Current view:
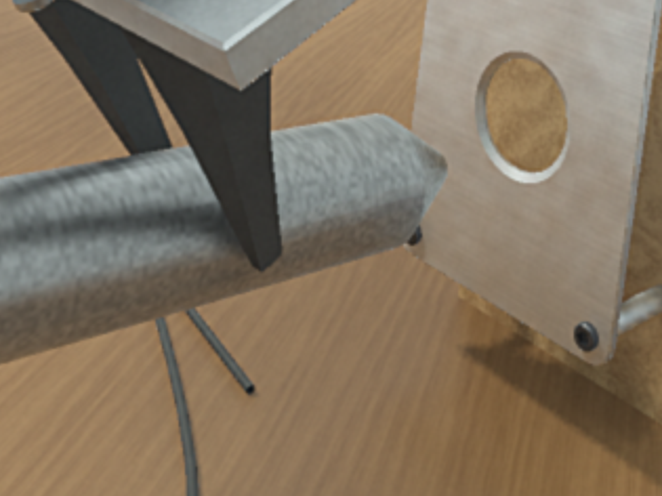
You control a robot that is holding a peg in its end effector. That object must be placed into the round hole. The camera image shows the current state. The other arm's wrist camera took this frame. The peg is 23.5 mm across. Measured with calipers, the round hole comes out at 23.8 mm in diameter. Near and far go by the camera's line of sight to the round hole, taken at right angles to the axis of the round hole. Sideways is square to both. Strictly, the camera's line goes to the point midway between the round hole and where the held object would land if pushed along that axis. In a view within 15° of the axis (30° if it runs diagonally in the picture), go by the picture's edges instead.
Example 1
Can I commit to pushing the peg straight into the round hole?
No. Tilt the peg's back end 2.1° down in the image, pivoting on its tip. Move the peg 5.3 mm up in the image and 1.3 mm away from the camera. Then guide it straight in.
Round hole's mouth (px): (520, 116)
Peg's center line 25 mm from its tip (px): (332, 191)
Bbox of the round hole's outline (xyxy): [480, 59, 564, 174]
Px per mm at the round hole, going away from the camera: 3.5
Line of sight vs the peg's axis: 47.9°
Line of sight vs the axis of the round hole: 43.0°
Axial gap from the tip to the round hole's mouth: 27.6 mm
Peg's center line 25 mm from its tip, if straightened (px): (333, 197)
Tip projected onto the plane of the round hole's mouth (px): (531, 140)
